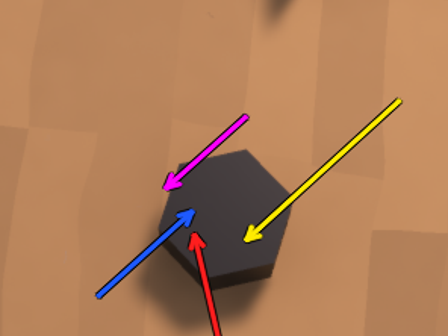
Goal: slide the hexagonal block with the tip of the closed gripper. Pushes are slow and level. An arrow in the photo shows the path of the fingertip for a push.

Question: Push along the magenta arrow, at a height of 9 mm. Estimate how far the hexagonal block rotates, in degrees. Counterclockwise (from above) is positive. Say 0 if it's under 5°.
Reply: 23
